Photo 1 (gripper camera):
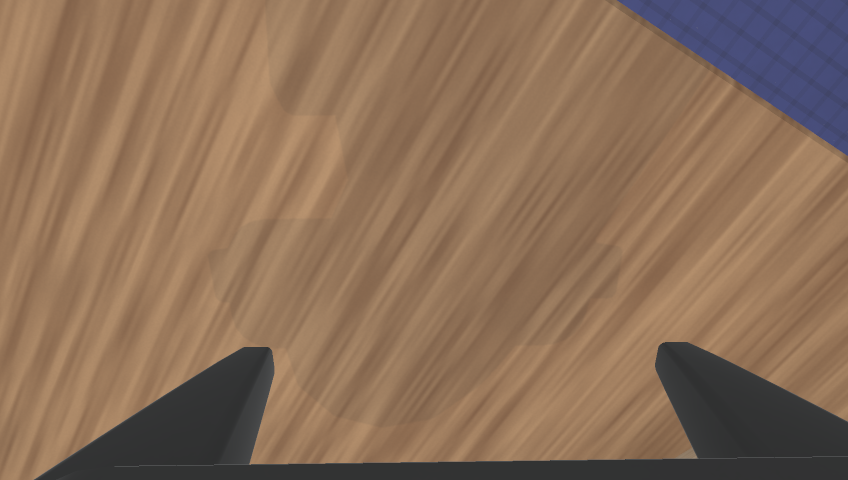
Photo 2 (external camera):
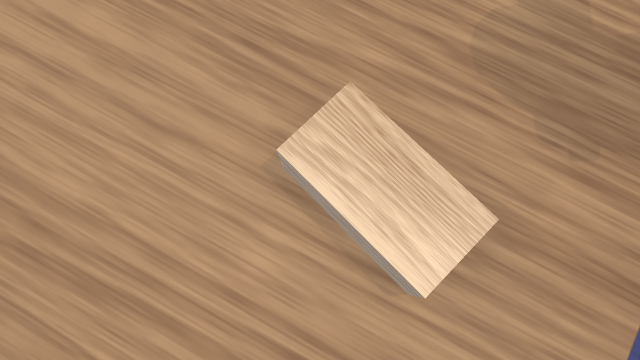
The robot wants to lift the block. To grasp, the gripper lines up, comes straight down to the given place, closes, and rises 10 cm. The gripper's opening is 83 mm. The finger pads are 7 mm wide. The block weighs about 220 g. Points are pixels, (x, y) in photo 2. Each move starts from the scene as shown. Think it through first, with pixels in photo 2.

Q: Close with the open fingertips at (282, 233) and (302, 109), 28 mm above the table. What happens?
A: Way in: clear.
The fingers overlap it by 21 mm from their tips.
They meet a corner or a slope.
That's too steep for friction to hold.
Answer: It slips out as the fingers close.

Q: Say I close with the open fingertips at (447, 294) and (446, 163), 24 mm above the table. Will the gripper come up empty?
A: Way in: clear.
The fingers overlap it by 25 mm from their tips.
They meet a corner or a slope.
That's too steep for friction to hold.
Answer: Yes.

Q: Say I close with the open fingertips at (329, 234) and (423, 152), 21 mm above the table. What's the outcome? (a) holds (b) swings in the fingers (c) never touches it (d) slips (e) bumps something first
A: Way in: clear.
The fingers overlap it by 28 mm from their tips.
Width at the pads: 63 mm
Once gripped, the pads press on it head-on.
Weight: about 220 g
Center of mass: (380, 191), 1 mm horizontally from the middle of where it's gripped
The pads can hold that.
Answer: a

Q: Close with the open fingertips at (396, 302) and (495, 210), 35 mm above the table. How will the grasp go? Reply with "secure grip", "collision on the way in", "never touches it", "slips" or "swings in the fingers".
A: Way in: clear.
The fingers overlap it by 14 mm from their tips.
Width at the pads: 62 mm
Once gripped, the pads press on it head-on.
Weight: about 220 g
Center of mass: (380, 191), 57 mm horizontally from the middle of where it's gripped
The pads can hold that.
Answer: secure grip

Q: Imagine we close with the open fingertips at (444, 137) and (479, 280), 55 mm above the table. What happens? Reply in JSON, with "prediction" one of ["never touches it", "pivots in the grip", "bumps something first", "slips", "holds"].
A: Way in: clear.
Between the pads: nothing. They close 6 mm short of it.
Answer: {"prediction": "never touches it"}

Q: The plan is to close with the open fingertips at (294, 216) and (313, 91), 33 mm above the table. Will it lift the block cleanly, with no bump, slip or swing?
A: Way in: clear.
The fingers overlap it by 16 mm from their tips.
They meet a corner or a slope.
That's too steep for friction to hold.
Answer: No.
